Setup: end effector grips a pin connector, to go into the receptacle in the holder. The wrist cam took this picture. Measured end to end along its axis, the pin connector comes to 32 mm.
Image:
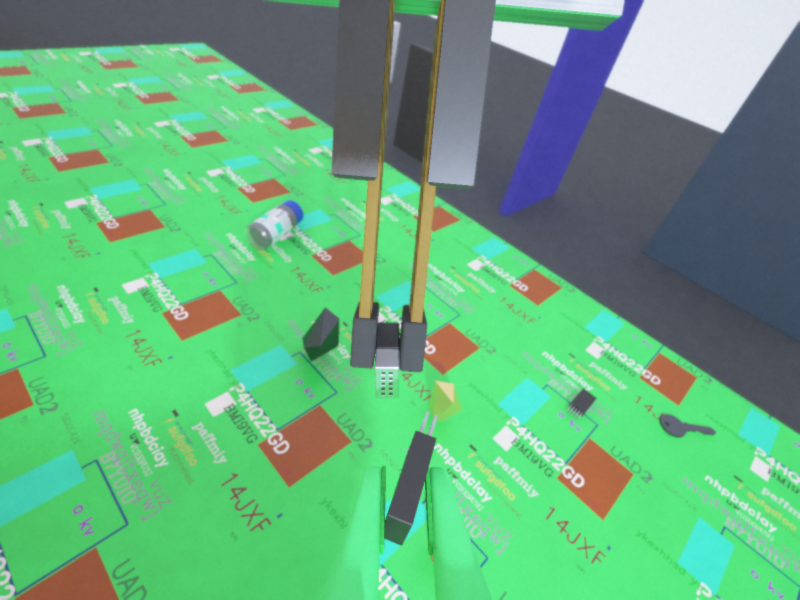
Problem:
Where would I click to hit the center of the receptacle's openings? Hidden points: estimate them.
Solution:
(387, 384)
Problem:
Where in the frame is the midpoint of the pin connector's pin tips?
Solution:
(428, 423)
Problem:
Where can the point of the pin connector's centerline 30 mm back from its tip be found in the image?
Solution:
(397, 524)
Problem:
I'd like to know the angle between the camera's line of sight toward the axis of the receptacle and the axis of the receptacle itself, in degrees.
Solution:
48°
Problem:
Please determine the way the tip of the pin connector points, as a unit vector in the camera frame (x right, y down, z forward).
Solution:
[0.30, -0.60, 0.74]
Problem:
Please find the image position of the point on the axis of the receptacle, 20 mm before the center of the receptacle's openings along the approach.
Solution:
(385, 434)
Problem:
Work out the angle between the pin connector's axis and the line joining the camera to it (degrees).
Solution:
56°
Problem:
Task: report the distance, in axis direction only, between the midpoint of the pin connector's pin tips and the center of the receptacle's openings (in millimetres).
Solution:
20.8 mm
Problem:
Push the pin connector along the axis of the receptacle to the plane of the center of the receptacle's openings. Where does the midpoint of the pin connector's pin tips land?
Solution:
(424, 371)
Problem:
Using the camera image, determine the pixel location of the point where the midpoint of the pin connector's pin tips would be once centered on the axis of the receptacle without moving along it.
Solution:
(385, 436)
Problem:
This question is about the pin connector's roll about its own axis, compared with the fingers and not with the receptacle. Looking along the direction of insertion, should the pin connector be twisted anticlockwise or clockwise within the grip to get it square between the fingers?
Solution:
anticlockwise
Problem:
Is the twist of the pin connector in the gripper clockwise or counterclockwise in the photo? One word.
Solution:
clockwise
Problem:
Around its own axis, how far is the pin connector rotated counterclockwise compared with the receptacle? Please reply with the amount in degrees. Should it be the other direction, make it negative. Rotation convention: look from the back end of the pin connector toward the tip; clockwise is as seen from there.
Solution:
-10
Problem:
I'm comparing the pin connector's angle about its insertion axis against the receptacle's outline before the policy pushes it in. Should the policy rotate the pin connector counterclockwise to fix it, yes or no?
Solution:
Yes.
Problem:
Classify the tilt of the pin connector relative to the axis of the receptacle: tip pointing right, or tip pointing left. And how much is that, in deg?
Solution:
right, 17°
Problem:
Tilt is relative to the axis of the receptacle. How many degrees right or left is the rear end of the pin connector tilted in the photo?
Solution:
17° left.
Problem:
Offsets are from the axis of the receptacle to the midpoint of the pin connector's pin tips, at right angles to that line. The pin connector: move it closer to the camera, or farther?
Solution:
Farther
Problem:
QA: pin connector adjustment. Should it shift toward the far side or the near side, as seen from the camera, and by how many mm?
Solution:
Far side, 6.1 mm
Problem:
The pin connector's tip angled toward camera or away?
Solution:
toward
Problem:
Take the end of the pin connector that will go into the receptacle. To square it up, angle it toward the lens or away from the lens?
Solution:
Away from the lens
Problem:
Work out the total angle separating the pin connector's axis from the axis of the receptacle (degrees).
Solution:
17°
